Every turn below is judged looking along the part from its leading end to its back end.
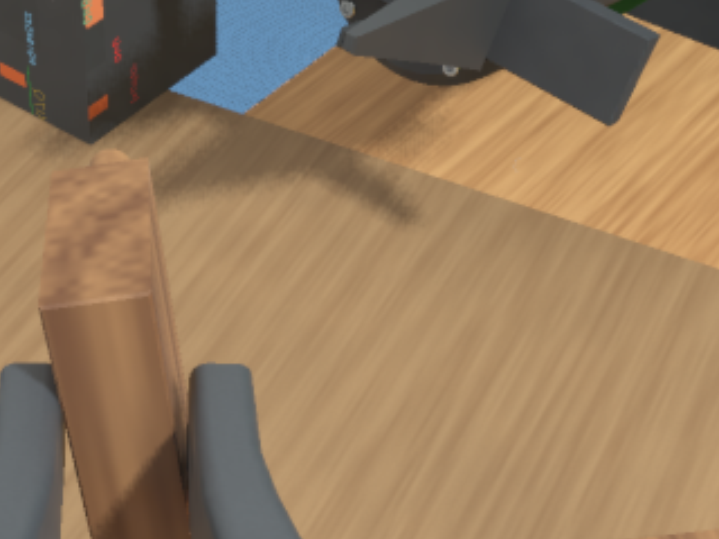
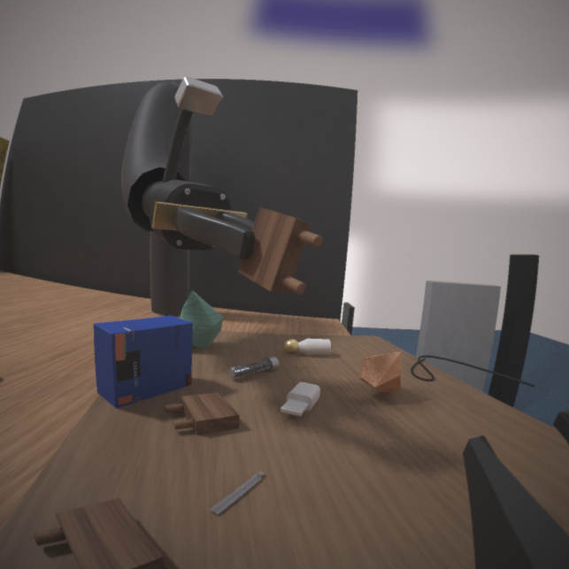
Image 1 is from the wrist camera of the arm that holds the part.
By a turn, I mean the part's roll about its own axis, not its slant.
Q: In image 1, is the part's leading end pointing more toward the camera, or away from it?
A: Away
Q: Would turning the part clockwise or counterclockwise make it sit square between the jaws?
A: Counterclockwise
